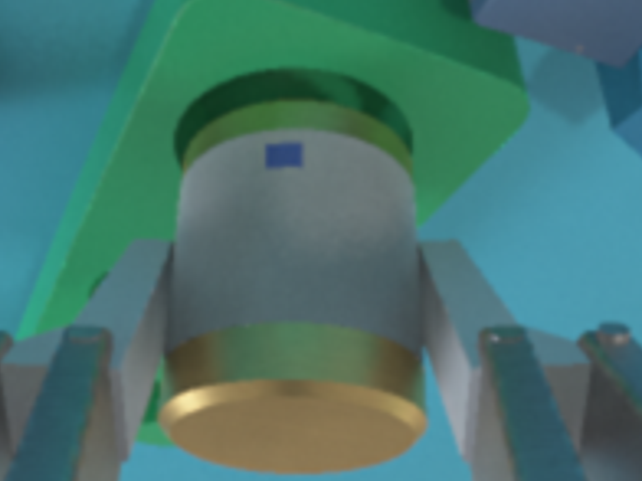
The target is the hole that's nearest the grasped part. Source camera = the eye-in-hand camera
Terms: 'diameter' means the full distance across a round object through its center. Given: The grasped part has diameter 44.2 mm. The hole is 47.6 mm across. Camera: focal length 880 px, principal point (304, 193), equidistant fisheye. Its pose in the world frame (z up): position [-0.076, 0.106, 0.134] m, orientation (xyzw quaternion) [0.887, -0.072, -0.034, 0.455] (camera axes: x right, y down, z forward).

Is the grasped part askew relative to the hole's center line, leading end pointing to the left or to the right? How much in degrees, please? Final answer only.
1° right

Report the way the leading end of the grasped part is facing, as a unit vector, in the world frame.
[0.02, 0.02, -1.00]

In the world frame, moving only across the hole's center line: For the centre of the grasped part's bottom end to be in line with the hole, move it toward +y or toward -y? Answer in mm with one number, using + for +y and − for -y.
-0.7

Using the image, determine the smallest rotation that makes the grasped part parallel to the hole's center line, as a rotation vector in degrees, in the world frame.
[-1, 1, 0]

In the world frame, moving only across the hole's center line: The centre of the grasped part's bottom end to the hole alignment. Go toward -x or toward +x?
-x

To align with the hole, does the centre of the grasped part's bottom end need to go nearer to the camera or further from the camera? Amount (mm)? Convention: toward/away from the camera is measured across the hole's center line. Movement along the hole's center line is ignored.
0.9 mm further
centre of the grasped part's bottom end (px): (298, 166)
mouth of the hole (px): (293, 150)
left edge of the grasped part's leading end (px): (195, 165)
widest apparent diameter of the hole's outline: 239 px
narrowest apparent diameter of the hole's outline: 149 px
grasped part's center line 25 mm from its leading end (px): (295, 280)
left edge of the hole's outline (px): (174, 150)
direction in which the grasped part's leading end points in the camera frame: [0.01, -0.83, 0.56]
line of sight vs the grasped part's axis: 54°
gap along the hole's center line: 4.7 mm
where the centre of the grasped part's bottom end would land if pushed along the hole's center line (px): (298, 147)
